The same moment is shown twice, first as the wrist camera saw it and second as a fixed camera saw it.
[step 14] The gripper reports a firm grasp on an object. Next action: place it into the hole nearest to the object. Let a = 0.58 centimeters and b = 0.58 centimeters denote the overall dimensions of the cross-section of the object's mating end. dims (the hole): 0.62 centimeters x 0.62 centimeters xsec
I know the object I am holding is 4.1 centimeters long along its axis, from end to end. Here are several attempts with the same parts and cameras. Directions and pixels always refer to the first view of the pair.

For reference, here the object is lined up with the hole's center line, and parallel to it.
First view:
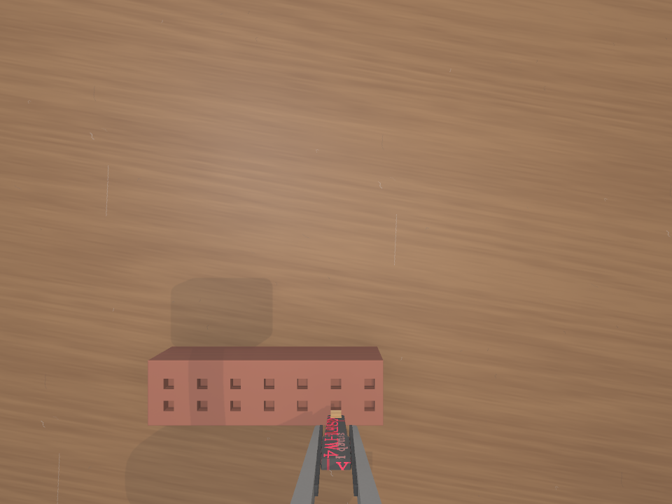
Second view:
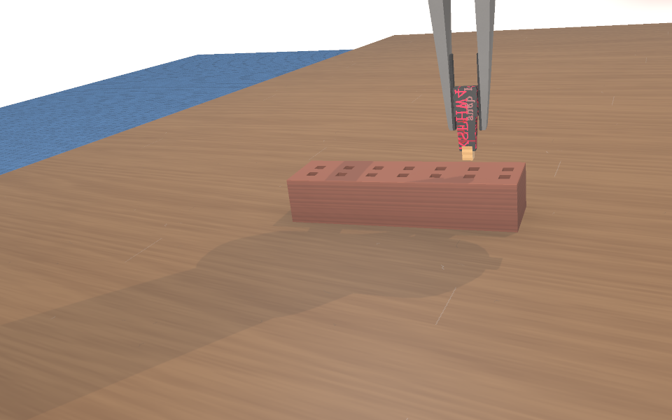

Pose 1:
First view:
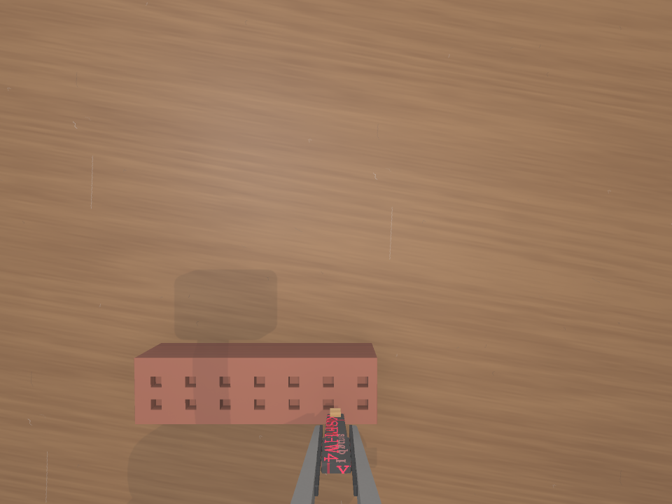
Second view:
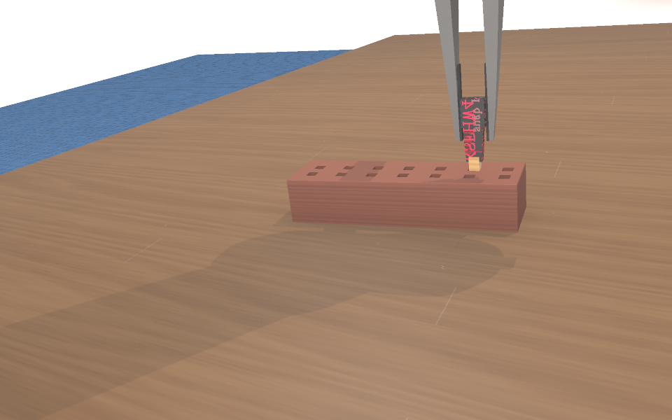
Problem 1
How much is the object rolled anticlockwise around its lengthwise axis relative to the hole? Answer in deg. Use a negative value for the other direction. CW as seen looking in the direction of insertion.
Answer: 0
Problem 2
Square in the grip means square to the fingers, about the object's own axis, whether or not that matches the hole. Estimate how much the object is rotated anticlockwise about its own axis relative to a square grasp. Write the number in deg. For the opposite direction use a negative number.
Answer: 0
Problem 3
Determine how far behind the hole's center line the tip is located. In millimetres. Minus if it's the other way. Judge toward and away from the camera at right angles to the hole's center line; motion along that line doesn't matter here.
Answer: 2
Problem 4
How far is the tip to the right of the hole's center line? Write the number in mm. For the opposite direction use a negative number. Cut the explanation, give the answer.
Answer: 4

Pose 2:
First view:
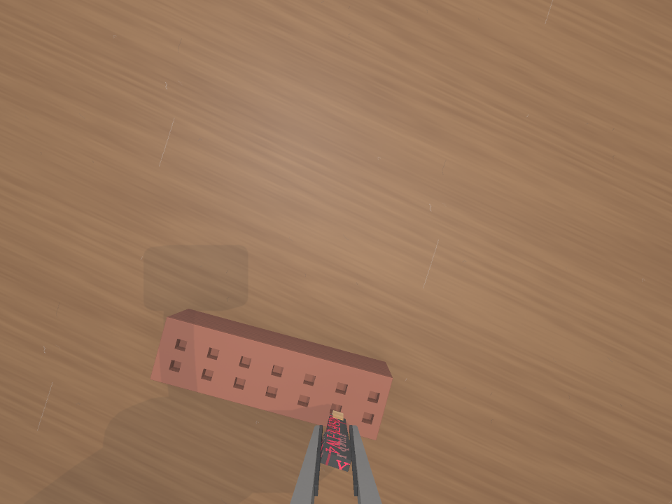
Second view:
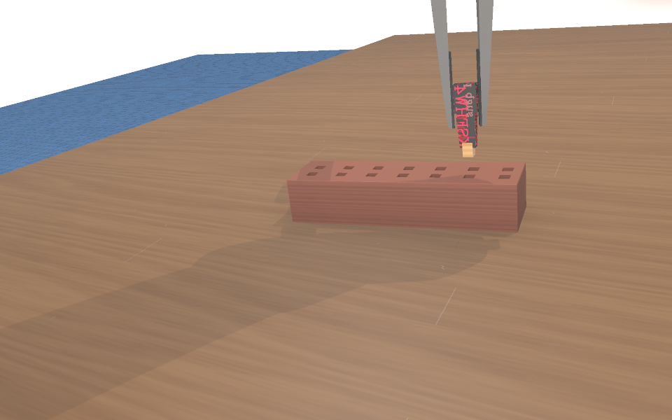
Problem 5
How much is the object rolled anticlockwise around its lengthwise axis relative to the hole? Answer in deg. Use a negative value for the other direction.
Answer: -2
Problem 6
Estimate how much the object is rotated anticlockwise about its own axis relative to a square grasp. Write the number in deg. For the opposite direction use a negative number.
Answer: -17
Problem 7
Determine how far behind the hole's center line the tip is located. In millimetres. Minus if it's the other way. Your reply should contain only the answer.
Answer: -2
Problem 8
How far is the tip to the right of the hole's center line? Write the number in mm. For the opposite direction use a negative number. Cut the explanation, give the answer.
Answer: 0
